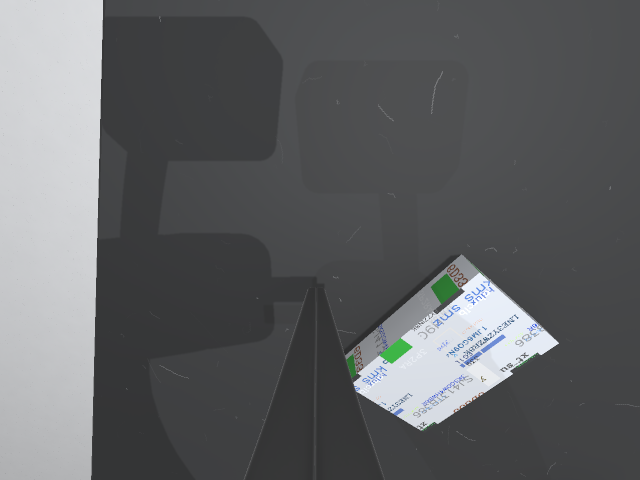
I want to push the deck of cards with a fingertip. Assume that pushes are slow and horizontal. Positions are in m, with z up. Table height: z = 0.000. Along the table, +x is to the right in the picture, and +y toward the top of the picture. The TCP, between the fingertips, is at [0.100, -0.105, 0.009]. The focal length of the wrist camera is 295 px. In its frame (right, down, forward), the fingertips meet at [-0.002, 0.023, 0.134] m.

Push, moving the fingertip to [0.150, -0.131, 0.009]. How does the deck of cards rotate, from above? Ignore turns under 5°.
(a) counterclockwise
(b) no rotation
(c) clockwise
b

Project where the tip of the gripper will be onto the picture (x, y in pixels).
[417, 335]

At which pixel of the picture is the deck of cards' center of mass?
[441, 351]

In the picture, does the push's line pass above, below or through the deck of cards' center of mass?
Through it

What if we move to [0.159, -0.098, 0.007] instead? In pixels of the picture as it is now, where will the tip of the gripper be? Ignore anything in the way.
[445, 274]
